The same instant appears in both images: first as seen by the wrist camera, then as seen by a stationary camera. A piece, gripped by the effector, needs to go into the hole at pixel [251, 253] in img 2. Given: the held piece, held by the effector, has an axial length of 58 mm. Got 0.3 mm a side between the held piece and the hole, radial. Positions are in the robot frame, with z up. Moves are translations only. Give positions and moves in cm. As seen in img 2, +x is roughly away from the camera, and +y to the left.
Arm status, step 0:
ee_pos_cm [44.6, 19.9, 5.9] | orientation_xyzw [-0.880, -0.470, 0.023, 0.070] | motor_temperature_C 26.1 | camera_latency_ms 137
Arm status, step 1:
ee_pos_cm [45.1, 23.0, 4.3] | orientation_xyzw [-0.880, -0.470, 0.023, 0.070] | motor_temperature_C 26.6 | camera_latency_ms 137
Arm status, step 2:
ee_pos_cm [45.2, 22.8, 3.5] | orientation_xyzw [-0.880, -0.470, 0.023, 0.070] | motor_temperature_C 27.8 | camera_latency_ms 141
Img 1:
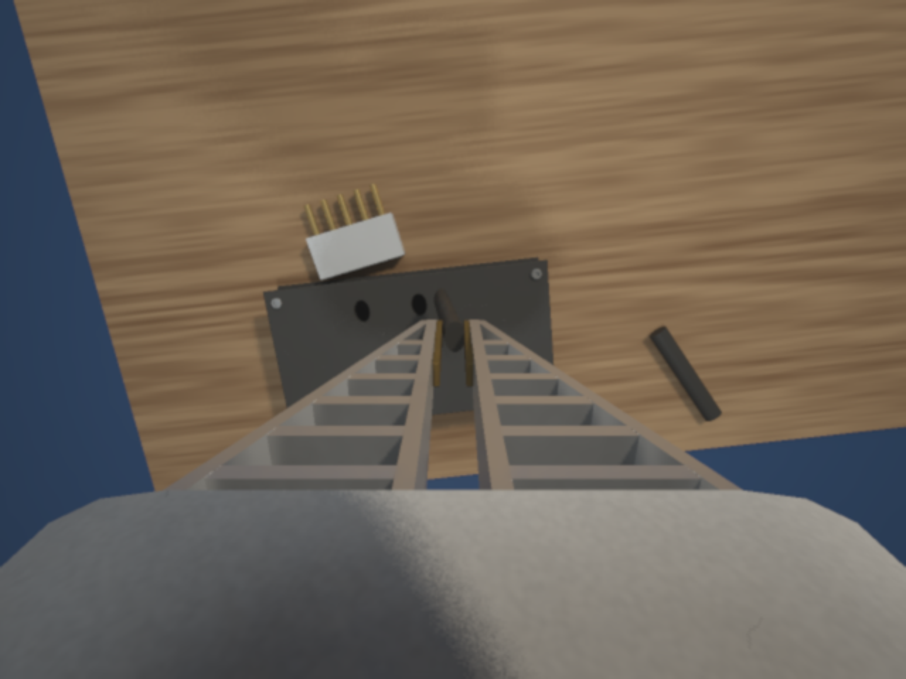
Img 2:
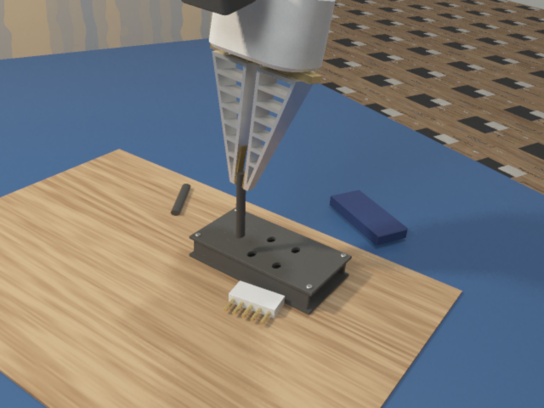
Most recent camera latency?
141 ms
